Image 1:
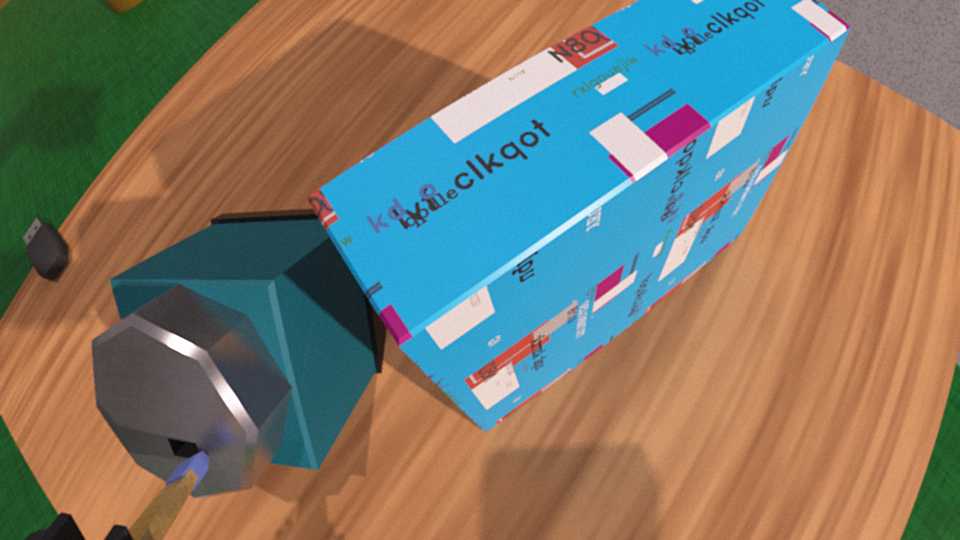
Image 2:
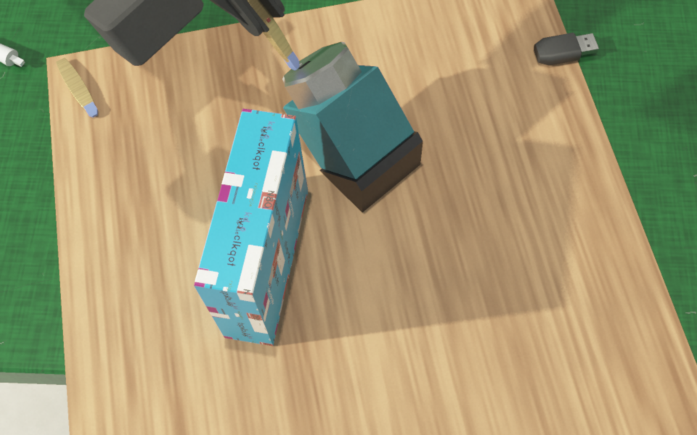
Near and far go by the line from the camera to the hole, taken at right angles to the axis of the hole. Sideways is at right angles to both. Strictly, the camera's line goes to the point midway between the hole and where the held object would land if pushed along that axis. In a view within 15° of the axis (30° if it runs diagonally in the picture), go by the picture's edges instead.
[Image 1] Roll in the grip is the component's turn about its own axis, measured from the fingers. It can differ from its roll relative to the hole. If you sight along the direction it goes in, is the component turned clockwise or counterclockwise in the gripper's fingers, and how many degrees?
Counterclockwise, 30 degrees
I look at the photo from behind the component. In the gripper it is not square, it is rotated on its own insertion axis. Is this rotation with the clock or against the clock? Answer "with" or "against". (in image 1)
against
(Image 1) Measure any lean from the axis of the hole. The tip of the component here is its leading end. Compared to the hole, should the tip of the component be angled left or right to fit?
Right.
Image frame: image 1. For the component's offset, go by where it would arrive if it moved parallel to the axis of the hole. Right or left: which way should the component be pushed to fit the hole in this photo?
It should be pushed to the left.
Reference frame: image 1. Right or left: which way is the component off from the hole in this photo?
It's off to the right.
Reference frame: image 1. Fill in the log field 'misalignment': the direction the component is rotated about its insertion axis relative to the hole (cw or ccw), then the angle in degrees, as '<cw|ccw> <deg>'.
ccw 30
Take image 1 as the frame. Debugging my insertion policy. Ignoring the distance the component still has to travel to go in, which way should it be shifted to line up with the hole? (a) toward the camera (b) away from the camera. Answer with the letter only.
b
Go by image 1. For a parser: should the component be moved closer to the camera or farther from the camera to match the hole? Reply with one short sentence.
It should be moved farther from the camera.
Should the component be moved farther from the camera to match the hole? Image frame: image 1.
Yes
